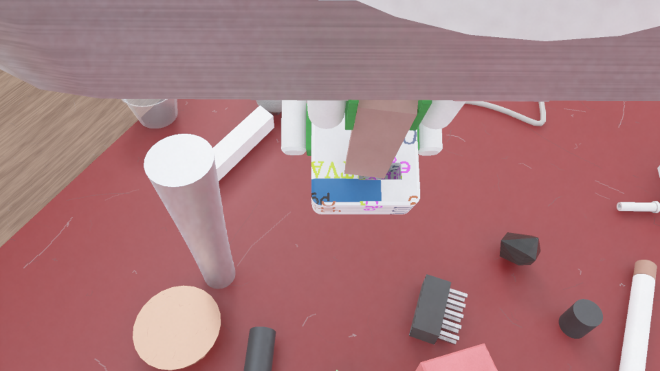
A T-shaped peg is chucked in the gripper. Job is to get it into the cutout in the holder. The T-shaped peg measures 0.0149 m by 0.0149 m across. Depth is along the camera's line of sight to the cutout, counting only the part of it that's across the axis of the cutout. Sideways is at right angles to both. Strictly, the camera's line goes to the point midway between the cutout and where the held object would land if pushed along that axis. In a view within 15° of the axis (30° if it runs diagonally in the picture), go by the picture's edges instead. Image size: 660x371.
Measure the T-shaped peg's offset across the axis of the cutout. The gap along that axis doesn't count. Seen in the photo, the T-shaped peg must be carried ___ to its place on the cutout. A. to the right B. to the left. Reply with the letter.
A
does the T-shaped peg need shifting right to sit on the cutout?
yes
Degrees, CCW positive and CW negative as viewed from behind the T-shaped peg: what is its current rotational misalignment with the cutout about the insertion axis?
-7.1°
